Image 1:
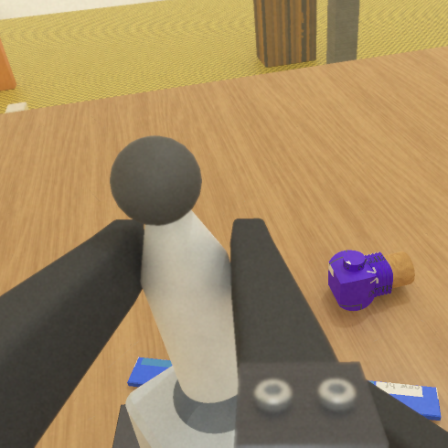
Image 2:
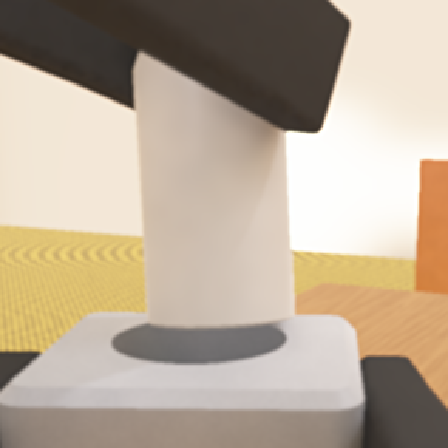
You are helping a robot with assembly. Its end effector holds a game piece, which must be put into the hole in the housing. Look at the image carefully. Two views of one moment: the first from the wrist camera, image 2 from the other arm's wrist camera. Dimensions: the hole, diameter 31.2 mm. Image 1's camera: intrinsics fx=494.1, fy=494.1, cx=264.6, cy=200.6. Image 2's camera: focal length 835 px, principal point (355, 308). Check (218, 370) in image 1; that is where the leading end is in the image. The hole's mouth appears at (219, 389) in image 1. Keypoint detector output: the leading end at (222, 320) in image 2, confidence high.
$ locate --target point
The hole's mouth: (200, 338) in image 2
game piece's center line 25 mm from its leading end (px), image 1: (200, 316)
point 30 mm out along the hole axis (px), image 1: (209, 329)
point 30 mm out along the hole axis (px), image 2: (197, 170)
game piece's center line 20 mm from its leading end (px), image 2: (217, 211)
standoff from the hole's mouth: 2 mm
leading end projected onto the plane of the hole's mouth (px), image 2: (222, 331)
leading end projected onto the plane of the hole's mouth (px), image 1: (218, 374)
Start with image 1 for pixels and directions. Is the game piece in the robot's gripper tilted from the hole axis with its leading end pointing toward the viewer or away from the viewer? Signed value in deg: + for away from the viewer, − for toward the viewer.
-6
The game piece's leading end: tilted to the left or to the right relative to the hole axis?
right
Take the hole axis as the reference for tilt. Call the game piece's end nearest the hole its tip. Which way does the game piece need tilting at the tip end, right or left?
Left
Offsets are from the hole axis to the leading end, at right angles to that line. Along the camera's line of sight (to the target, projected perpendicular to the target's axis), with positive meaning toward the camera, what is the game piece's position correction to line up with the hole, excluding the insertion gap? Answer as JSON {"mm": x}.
{"mm": 6}
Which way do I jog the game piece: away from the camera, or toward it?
toward
